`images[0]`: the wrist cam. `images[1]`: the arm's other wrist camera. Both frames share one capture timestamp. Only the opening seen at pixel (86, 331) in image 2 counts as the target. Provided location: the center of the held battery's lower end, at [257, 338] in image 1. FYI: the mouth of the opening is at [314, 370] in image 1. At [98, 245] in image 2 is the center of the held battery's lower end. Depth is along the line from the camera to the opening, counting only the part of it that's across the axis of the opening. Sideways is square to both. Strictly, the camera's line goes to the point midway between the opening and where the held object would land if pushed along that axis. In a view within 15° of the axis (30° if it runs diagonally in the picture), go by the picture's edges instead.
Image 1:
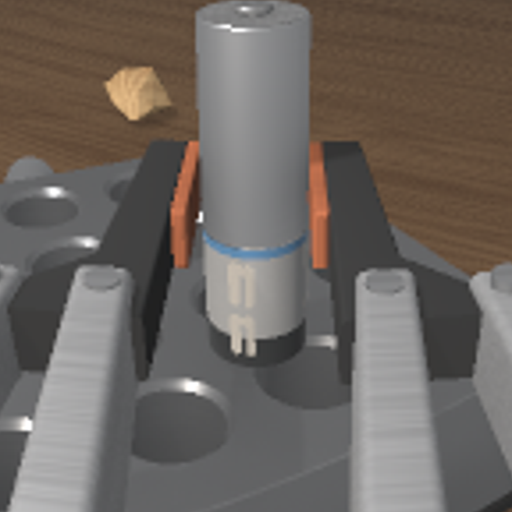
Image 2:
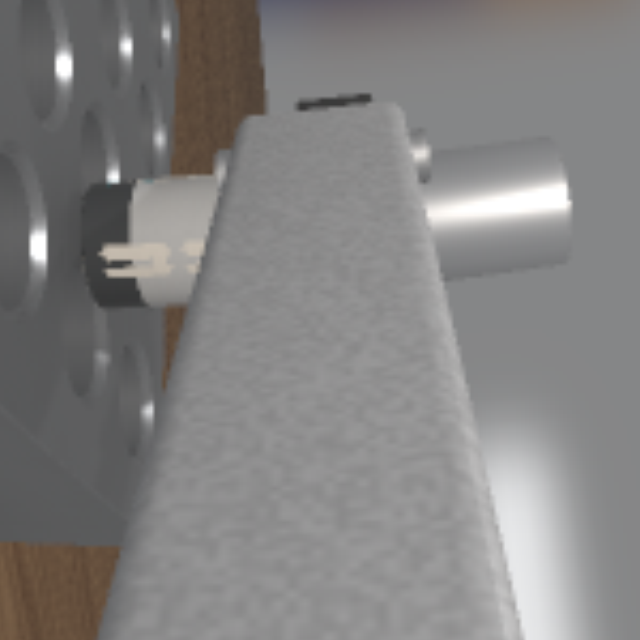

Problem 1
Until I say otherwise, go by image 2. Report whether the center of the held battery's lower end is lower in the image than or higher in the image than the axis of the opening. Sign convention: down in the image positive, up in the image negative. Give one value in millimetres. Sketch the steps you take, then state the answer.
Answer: Tip at [98, 245], opening at [86, 331]
Gap along the axis ≈ 2.7 mm
Pushed straight in, it lands at [80, 246]
Its miss has a component of 85.5 px up in the image
Scale that way ≈ 6.91 px/mm
Offset = 85.5 / 6.91 = 12.4 mm
Answer: -12.4
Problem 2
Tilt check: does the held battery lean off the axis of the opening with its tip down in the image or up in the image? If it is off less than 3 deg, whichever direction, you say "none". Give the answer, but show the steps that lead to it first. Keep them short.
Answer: Tip at [98, 245]
50 mm back along its center line: [452, 214]
If it were straight, that would be at [452, 215]
The difference has a component of 0.9 px up in the image
At about 7.13 px/mm, that's 0.9 / 7.13 = 0.1 mm
Its back end leans asin(0.1 / 50) = 0° that way
Answer: none
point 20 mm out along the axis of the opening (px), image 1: [317, 285]
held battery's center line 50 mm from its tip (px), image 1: [253, 99]
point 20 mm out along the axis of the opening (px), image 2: [225, 325]
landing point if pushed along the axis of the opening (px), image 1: [257, 349]
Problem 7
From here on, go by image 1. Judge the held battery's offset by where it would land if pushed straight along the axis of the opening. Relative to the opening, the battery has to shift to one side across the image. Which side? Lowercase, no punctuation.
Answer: right
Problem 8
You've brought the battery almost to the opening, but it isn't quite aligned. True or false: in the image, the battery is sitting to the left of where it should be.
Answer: True
